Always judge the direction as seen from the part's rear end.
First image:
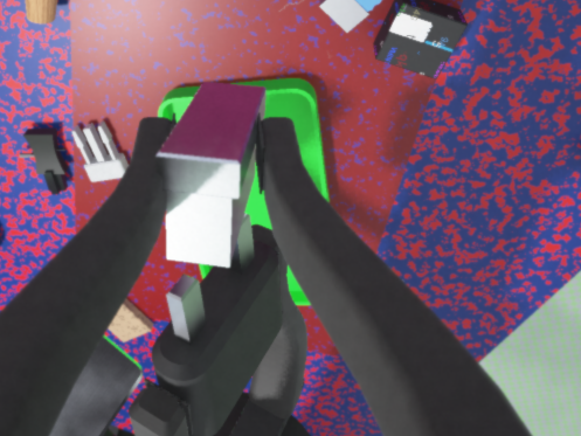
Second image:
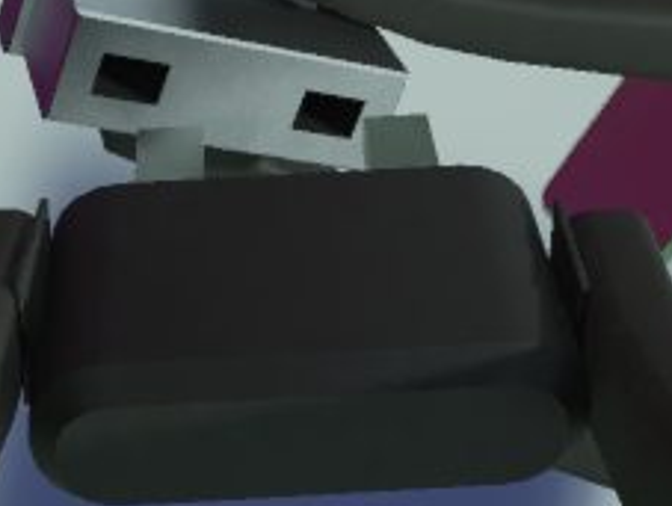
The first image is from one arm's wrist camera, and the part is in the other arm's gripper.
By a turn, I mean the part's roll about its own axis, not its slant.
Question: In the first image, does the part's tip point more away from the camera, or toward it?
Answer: Toward
